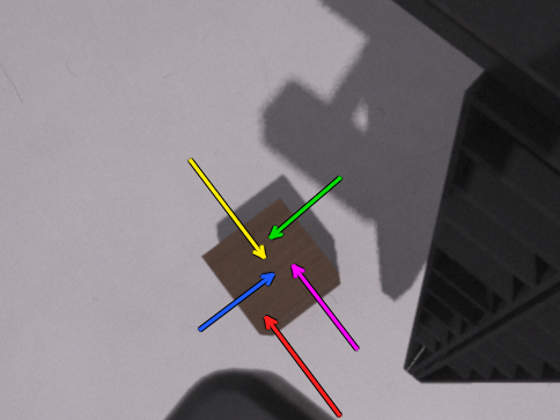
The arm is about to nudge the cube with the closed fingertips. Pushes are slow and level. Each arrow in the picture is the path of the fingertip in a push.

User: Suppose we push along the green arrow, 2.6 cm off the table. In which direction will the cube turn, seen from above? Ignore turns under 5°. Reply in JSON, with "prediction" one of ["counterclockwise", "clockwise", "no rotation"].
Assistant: {"prediction": "counterclockwise"}
